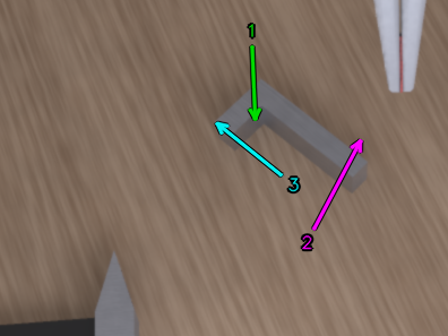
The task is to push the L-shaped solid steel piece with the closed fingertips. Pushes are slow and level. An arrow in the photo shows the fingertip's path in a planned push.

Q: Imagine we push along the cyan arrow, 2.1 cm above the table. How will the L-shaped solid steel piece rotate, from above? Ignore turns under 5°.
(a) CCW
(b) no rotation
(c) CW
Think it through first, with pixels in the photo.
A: The push goes from [281, 175] to [217, 123].
In the photo, it goes mostly left.
The center of mass is at [291, 132]. Projected to the push's height, it's at [290, 127].
The push's line passes below the center of mass.
Pushing left, below the center of mass, turns it clockwise.
Answer: c
